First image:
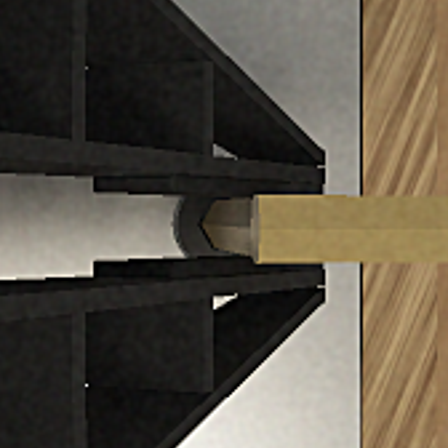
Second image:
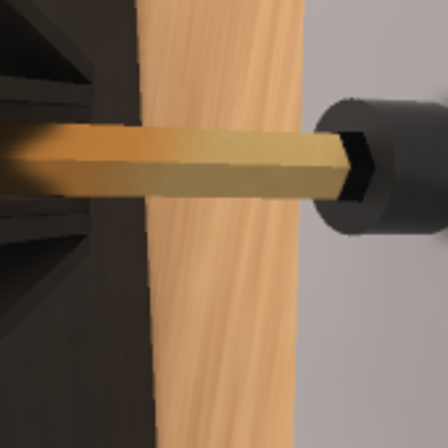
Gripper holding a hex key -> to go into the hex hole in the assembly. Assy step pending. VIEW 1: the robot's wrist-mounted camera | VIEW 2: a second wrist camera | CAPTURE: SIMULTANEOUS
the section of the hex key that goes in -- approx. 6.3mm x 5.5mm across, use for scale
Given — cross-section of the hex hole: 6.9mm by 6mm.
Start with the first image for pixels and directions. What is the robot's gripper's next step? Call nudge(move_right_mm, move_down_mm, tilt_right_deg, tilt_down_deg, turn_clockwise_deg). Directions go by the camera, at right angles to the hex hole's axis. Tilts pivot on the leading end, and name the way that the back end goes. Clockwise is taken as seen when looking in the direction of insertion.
nudge(0.1, 0.0, 0, 0, 0)
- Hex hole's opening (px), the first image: [226, 224]
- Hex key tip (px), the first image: [227, 224]
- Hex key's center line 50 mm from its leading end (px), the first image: [293, 228]
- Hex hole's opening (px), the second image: [349, 166]
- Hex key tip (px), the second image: [329, 166]
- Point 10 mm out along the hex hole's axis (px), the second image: [255, 165]
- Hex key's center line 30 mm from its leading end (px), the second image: [20, 158]
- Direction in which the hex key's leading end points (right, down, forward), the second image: [0.85, 0.02, 0.52]
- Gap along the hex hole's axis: 2.3 mm
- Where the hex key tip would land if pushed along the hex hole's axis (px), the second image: [350, 166]
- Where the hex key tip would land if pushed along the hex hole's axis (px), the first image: [225, 224]
